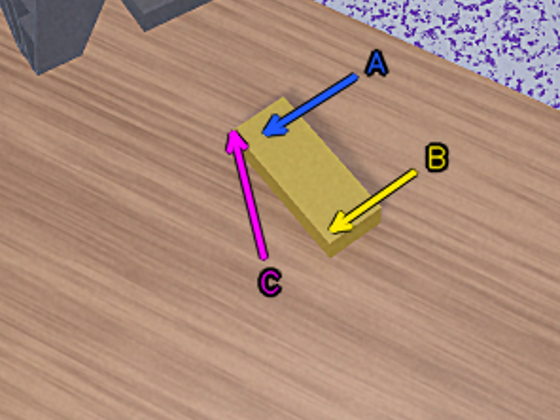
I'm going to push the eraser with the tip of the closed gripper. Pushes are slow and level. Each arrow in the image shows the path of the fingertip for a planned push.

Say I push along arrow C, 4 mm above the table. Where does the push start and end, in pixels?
From (263, 257) to (233, 134)

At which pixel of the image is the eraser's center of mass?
(306, 176)

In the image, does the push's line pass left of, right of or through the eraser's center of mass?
Left of it

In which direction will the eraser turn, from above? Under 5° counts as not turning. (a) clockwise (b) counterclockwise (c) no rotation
a
